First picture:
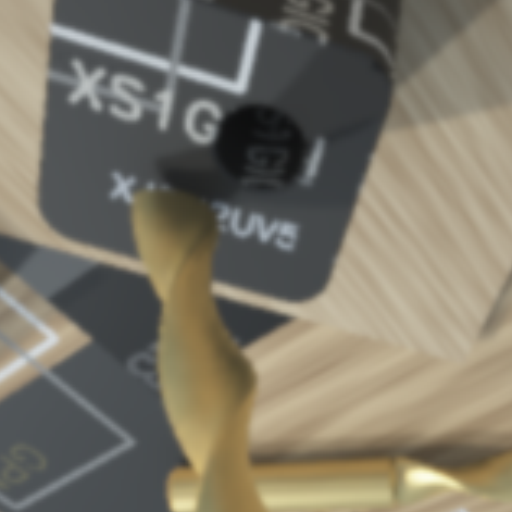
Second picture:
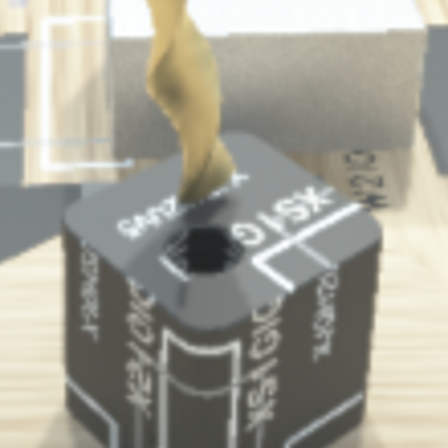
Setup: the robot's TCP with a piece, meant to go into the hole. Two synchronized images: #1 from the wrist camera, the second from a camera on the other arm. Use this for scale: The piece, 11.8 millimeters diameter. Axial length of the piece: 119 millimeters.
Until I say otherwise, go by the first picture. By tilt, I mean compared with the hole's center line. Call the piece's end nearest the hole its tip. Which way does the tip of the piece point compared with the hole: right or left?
Left
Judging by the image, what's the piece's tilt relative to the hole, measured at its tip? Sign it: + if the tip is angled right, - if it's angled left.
-16°
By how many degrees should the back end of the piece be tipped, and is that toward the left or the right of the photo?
16°, toward the left.
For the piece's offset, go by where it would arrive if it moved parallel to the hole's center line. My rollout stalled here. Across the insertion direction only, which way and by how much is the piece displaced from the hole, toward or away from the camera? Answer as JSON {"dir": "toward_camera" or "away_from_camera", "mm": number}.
{"dir": "away_from_camera", "mm": 10.9}
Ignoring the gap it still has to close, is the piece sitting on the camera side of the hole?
No
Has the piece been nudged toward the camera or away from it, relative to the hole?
Away from it
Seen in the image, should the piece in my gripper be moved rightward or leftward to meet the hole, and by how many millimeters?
Rightward, 9.3 mm
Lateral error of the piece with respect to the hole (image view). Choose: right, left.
Left
